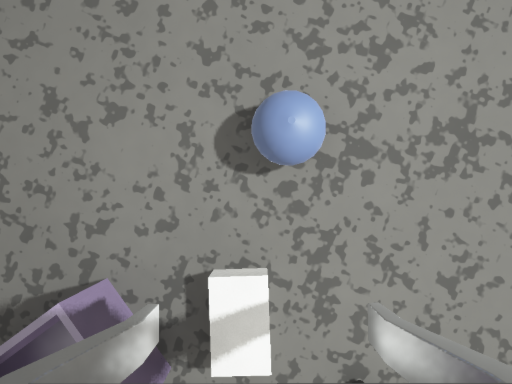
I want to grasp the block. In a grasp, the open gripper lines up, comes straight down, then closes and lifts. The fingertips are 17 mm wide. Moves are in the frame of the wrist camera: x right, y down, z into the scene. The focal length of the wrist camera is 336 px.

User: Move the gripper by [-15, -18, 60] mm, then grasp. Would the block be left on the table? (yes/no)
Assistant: yes

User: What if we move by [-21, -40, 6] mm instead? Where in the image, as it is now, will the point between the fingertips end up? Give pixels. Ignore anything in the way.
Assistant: [216, 232]
